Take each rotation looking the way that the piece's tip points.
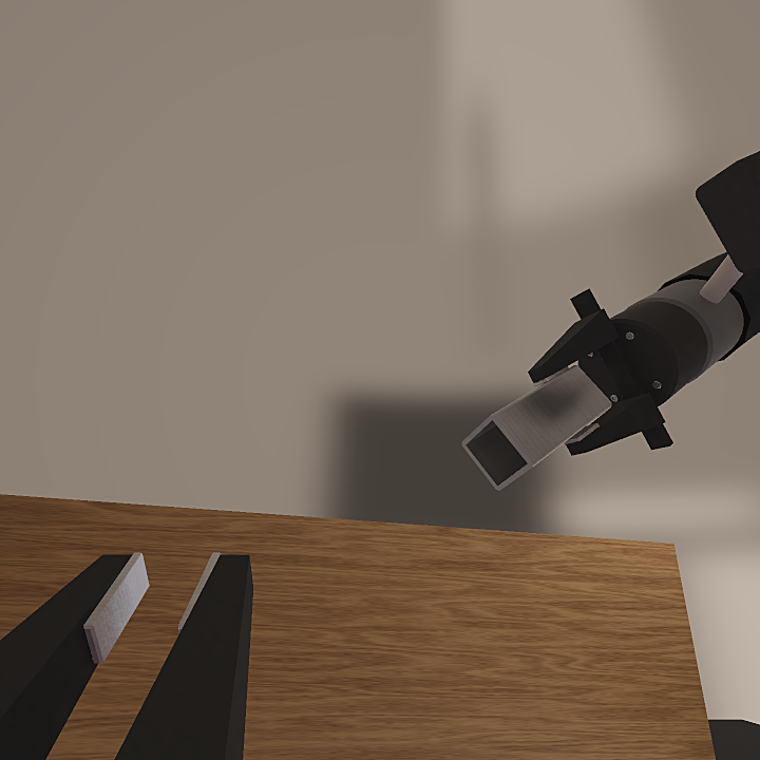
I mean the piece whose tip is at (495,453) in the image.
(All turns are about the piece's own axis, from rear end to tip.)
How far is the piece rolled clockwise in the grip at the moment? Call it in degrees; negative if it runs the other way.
16
